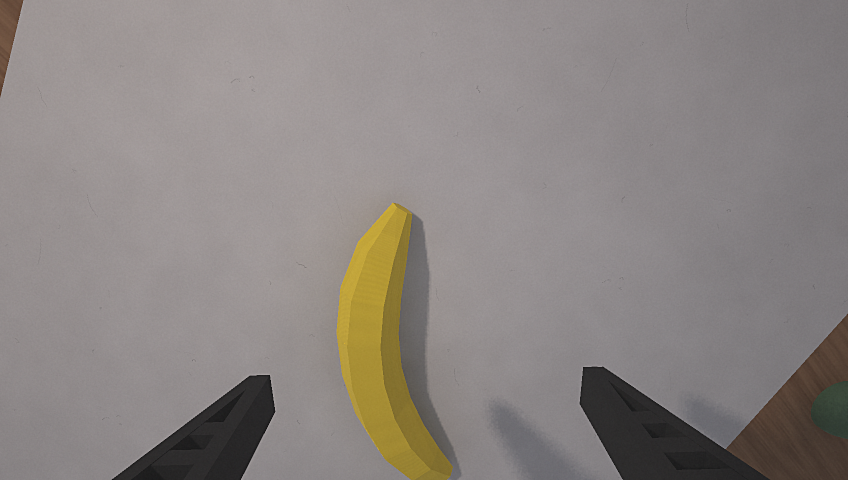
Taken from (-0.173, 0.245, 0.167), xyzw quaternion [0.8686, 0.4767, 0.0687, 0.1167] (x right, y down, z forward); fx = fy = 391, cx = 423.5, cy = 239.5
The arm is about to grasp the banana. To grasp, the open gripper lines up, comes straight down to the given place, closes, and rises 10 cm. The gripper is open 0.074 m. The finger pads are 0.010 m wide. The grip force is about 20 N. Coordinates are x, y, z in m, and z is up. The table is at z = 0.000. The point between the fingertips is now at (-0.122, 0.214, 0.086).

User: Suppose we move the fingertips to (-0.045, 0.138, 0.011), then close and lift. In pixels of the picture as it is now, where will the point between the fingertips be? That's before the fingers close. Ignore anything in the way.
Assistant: (376, 477)

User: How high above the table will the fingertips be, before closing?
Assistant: 0.011 m

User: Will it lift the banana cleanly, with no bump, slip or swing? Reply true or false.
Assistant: false

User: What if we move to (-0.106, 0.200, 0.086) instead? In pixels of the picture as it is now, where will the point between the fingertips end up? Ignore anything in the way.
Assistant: (411, 460)

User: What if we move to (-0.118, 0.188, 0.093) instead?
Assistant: (343, 472)

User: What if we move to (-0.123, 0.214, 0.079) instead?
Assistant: (423, 366)

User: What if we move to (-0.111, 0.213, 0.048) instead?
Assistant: (439, 341)

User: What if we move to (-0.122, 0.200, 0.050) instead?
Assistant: (388, 339)

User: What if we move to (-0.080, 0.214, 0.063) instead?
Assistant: (494, 437)

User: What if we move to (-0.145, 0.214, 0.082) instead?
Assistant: (375, 307)
